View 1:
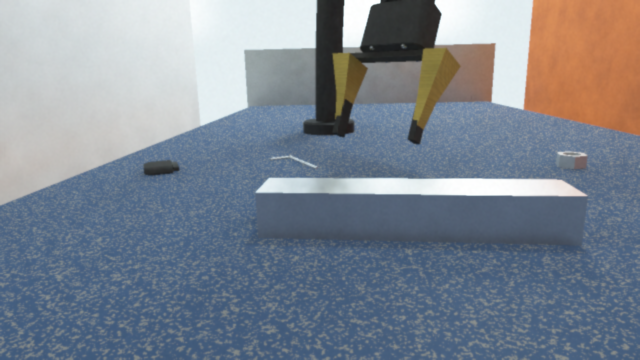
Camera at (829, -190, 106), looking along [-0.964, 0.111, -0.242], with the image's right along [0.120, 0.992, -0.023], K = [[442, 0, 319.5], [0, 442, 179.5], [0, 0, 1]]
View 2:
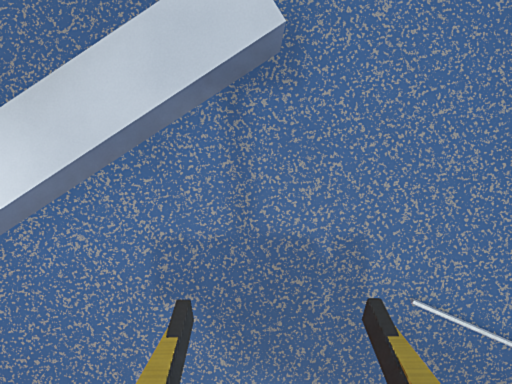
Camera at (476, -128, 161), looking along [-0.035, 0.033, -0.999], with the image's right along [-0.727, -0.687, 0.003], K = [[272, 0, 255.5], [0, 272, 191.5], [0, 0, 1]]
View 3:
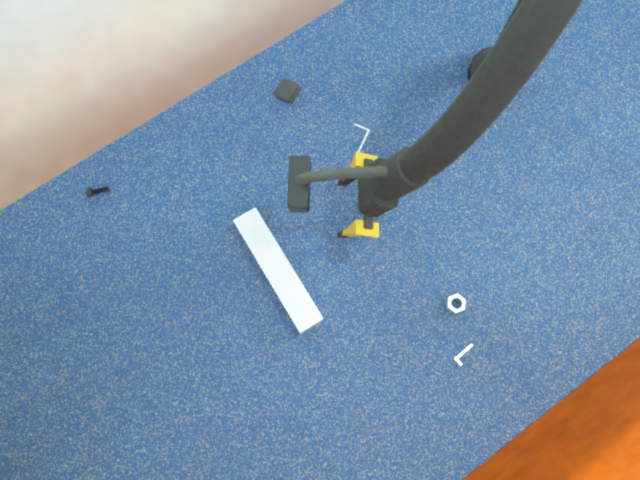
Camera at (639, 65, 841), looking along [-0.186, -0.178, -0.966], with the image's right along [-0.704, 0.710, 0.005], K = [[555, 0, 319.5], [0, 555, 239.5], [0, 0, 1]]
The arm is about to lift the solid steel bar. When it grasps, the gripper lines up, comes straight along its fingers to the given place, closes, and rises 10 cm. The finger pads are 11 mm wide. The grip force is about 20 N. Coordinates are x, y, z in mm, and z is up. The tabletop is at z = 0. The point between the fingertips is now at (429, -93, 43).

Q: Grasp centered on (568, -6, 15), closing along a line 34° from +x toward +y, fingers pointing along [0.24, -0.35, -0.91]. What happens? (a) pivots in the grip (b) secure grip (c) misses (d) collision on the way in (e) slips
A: e
